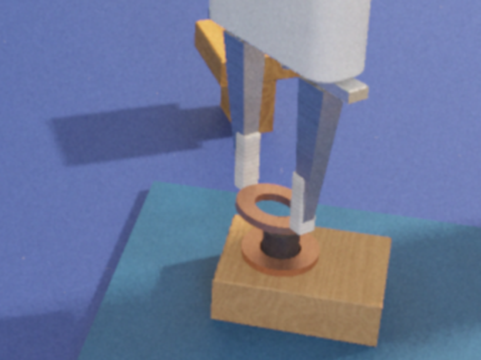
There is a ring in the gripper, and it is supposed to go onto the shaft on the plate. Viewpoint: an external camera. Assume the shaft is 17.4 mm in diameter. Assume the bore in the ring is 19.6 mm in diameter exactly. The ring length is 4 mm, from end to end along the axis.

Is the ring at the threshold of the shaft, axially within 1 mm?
No
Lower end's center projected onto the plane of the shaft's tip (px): (272, 226)
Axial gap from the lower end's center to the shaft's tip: 8.4 mm
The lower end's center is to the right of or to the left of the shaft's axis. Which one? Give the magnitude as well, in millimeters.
Left, 4.3 mm
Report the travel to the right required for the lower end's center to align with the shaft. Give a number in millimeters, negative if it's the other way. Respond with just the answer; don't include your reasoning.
4.3
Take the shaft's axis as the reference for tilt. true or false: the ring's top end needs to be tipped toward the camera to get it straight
true
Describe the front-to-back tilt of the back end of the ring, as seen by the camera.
Leaning away from the camera
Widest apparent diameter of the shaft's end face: 38 px
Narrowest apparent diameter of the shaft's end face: 22 px
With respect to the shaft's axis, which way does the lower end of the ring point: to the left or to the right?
Left
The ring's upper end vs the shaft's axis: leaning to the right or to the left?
Right
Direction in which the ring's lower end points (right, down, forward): [-0.12, 0.84, 0.52]
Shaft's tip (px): (282, 226)
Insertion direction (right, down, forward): [0.04, 0.84, 0.55]
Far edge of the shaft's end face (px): (282, 216)
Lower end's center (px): (273, 212)
